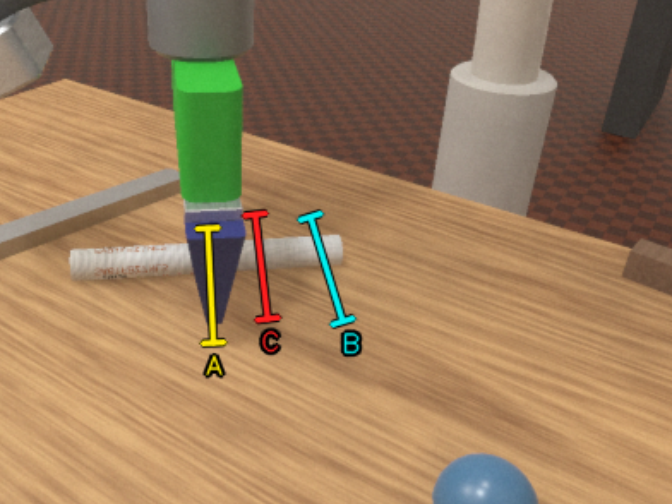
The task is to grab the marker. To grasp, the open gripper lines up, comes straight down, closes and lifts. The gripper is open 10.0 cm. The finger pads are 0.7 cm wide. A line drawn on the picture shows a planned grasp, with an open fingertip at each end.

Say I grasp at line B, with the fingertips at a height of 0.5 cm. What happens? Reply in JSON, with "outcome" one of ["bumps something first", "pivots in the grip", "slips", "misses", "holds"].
{"outcome": "holds"}
